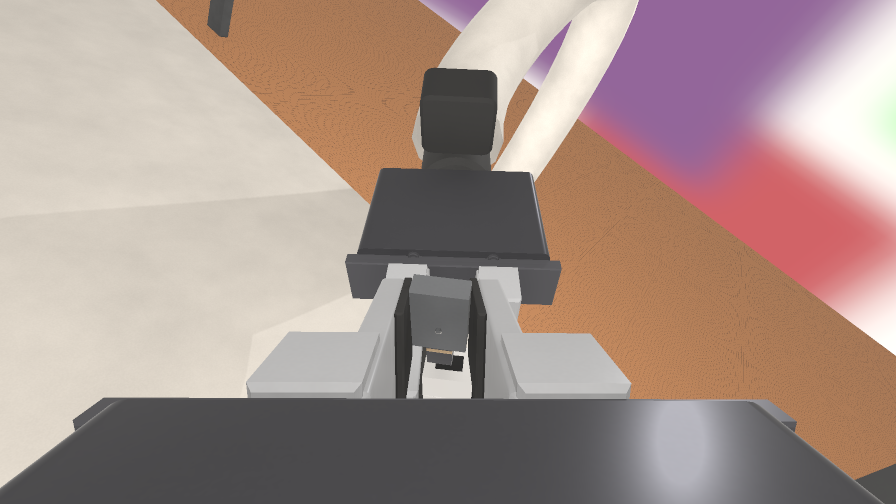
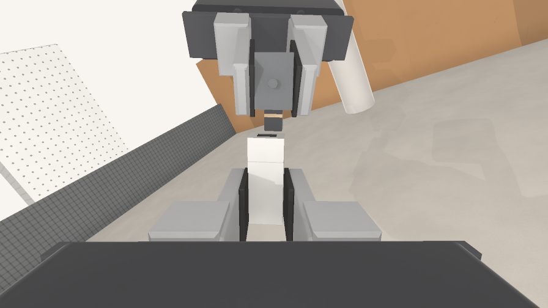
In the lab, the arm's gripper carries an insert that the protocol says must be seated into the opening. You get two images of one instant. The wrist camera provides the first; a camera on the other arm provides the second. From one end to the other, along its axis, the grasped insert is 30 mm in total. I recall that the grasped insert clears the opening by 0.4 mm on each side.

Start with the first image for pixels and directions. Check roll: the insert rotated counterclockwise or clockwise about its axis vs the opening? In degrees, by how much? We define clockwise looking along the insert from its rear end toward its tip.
2° clockwise
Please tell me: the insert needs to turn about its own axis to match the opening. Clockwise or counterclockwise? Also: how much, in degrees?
2° counterclockwise
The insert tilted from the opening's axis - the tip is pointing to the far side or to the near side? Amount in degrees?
1° to the far side
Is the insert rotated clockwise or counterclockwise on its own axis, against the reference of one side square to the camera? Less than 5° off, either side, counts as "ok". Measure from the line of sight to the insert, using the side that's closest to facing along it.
clockwise
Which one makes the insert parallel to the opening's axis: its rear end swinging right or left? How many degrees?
0°
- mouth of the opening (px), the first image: [449, 362]
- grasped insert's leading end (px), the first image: [440, 357]
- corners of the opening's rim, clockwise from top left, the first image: [437, 353], [464, 356], [462, 371], [434, 368]
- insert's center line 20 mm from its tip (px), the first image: [440, 313]
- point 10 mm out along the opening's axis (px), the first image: [450, 341]
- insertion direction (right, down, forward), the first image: [-0.02, 0.75, 0.66]
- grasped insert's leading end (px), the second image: [273, 130]
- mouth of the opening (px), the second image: [267, 135]
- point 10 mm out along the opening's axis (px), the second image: [267, 111]
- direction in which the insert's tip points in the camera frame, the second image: [-0.01, 0.97, 0.25]
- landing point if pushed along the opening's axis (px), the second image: [273, 135]
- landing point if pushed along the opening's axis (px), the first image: [440, 361]
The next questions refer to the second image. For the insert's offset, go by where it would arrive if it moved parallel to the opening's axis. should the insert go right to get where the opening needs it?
no
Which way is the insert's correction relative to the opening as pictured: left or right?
Left
